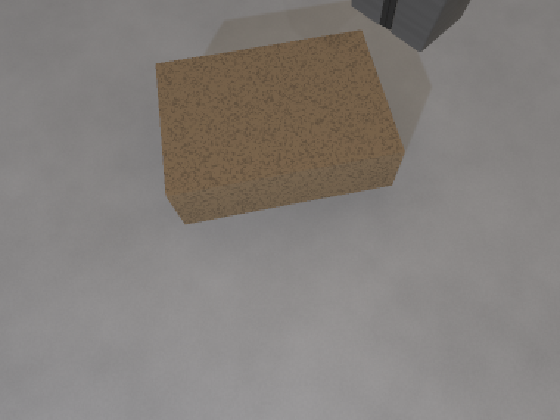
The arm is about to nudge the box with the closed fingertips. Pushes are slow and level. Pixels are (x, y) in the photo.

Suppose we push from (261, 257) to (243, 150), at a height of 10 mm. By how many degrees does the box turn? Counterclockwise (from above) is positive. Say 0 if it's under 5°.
-37
